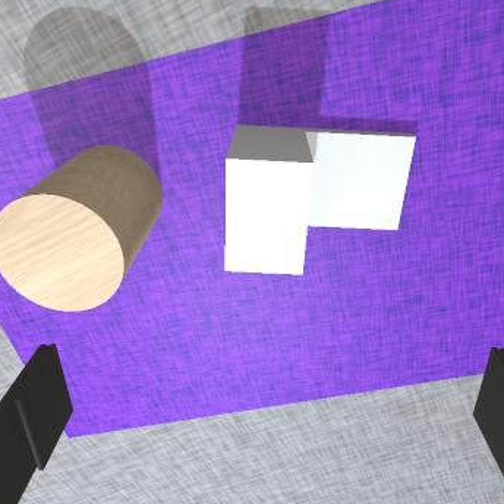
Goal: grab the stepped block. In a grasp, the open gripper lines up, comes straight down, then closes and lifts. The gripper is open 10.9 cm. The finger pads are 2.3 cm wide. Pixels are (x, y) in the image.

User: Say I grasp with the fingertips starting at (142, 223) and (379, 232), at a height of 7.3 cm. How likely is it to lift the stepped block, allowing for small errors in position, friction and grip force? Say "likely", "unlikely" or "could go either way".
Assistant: unlikely
